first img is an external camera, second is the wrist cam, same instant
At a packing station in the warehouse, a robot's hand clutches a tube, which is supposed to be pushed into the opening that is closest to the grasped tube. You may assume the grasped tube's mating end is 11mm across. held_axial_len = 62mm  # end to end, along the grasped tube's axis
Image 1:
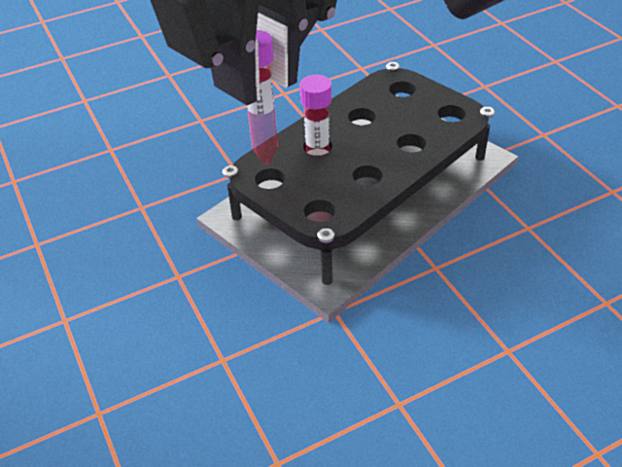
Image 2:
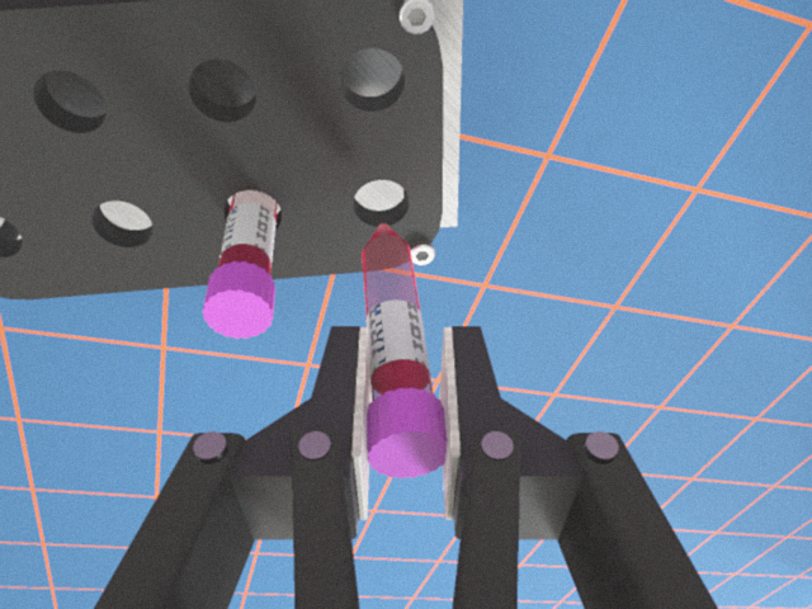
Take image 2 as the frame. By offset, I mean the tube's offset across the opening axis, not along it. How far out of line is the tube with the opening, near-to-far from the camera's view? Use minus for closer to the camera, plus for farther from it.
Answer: +1.1 mm
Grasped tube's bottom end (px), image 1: (266,163)
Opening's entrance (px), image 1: (269,178)
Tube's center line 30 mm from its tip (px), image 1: (261,107)
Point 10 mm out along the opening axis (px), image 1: (268,161)
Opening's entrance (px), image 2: (381,204)
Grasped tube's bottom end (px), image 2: (383,228)
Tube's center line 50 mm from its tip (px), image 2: (402,397)
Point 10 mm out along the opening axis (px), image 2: (383,229)
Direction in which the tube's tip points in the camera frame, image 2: [-0.09, -0.69, 0.72]
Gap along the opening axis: 8.3 mm
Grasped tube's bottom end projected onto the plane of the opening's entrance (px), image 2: (381,208)
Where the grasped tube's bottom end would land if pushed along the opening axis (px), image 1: (268,177)
